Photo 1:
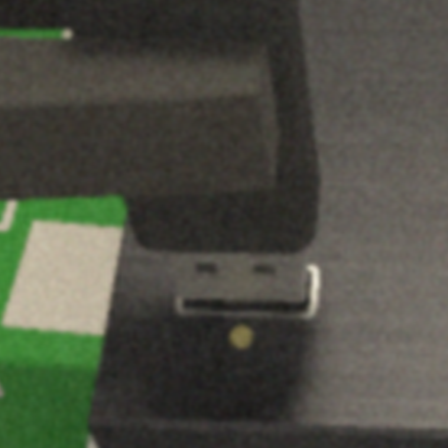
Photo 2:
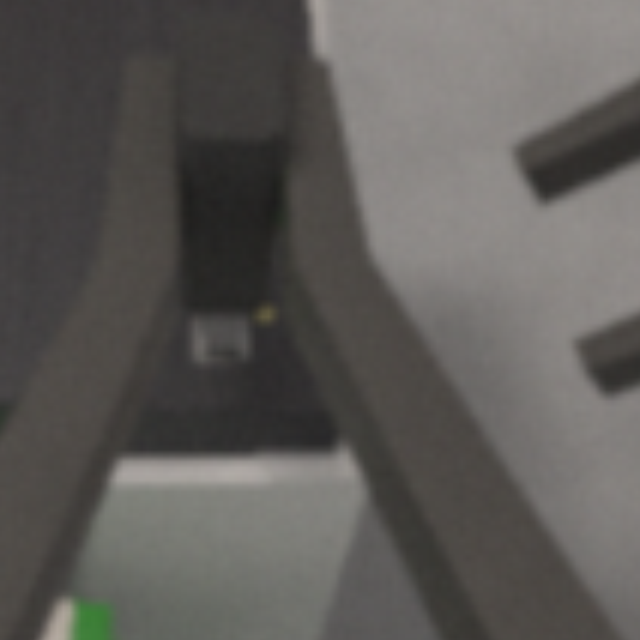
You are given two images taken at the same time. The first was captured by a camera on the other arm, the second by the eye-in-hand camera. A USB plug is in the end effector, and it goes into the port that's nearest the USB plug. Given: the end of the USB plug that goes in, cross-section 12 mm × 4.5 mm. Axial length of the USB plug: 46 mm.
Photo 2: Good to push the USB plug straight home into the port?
Yes. It's lined up and straight, so push it straight in.

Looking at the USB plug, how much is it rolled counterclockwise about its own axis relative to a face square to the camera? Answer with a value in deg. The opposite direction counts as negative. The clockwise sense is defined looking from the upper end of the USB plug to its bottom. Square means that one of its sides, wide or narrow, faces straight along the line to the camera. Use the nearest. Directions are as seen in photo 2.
3
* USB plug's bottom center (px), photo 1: (244, 280)
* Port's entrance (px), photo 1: (247, 290)
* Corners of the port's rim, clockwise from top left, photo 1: (187, 266), (314, 270), (310, 313), (180, 310)
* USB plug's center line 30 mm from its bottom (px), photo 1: (200, 79)
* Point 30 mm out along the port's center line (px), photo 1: (204, 92)
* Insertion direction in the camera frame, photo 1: [0.06, 0.58, 0.81]
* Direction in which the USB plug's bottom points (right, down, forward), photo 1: [0.06, 0.58, 0.81]
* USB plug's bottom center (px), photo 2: (220, 310)
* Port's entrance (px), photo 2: (220, 315)
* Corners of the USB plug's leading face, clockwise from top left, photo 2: (200, 269), (238, 268), (241, 352), (202, 352)
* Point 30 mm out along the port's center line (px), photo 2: (227, 179)
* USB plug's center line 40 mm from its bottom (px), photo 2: (229, 114)
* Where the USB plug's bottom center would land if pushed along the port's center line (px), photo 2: (220, 316)
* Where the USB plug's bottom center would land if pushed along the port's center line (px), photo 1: (246, 289)
